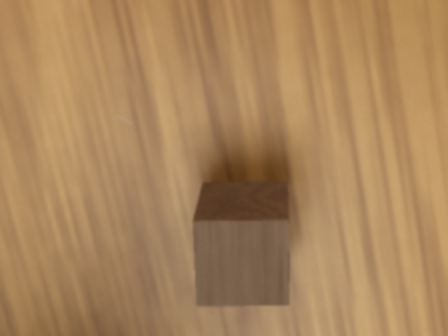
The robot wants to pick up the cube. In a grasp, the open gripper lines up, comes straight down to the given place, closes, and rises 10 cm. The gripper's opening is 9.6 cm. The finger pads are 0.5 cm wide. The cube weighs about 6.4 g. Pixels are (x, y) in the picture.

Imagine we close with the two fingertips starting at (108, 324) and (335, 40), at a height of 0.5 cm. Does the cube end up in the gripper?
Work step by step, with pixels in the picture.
Way in: clear.
The fingers overlap it by 1.7 cm from their tips.
They meet a corner or a slope.
That's too steep for friction to hold.
Answer: No
